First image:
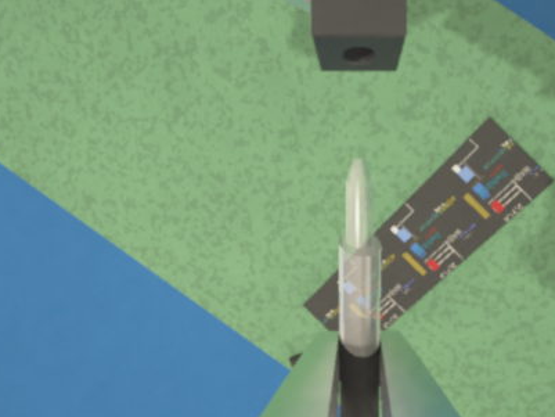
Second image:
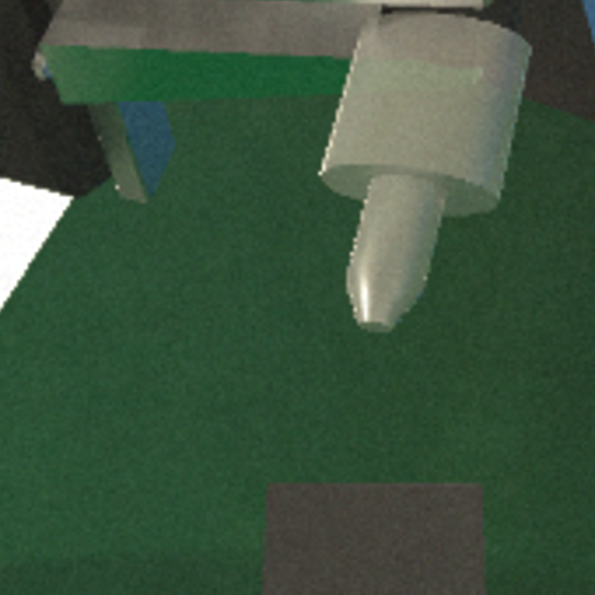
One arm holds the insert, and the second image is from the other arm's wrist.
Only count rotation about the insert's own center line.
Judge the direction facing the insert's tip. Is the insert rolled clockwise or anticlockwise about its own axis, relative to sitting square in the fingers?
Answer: Anticlockwise

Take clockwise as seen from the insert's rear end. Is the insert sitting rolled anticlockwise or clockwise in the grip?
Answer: Clockwise
